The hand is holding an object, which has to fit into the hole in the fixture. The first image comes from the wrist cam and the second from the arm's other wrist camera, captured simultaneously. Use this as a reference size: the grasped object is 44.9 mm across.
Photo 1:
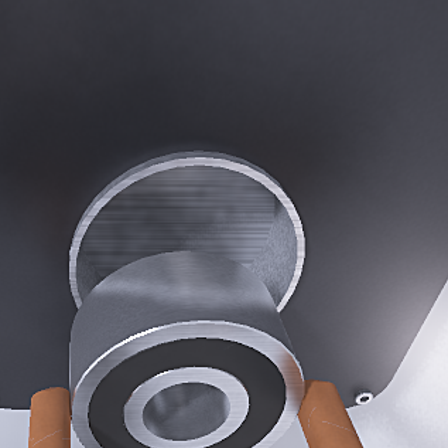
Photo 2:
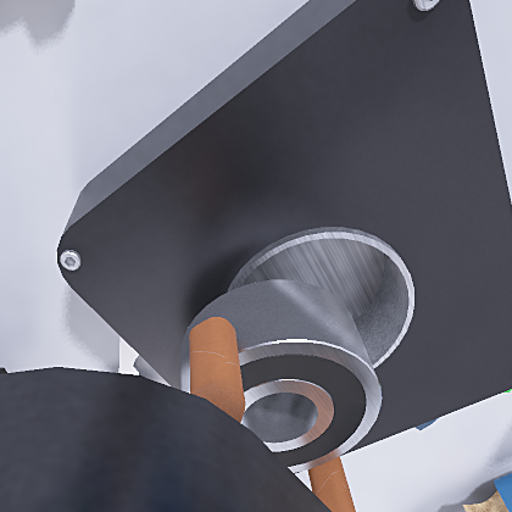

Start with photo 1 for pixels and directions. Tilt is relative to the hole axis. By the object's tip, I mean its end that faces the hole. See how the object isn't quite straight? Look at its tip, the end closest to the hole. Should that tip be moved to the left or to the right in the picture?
Right
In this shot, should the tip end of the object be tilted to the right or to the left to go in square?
It should be tilted to the right.
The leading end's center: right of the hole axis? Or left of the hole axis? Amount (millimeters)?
5 mm left
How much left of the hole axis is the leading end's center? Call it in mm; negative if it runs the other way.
5
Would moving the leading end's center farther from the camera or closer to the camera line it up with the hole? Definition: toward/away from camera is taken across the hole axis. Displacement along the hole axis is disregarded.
closer
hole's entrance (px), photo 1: [184, 275]
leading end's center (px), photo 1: [172, 341]
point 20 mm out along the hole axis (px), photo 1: [196, 338]
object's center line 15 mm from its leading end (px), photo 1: [181, 391]
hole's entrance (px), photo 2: [315, 324]
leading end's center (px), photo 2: [267, 357]
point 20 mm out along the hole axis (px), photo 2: [331, 376]
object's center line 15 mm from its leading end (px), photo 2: [276, 400]
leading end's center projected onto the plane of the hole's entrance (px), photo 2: [265, 344]
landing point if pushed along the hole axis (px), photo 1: [170, 326]
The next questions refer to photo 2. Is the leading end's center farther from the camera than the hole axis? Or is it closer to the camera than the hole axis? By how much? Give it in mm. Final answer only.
2 mm farther
